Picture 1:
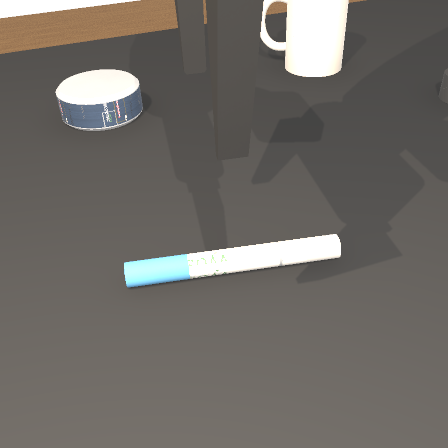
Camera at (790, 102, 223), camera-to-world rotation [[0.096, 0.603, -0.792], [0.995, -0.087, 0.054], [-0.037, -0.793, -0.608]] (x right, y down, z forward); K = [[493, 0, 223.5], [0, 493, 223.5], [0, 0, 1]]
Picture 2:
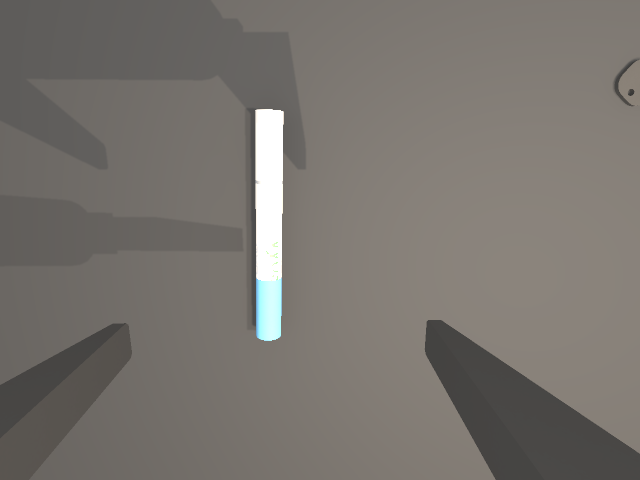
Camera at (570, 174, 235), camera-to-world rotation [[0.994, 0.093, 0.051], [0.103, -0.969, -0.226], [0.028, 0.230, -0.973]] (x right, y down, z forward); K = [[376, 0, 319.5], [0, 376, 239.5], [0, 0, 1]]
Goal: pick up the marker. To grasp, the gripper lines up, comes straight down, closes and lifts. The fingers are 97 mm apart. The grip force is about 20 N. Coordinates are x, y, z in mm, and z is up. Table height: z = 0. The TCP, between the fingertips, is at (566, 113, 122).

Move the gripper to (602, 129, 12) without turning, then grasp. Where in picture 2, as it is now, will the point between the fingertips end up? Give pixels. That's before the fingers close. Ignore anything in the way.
(354, 230)

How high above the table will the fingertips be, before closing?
12 mm

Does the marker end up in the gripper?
No.
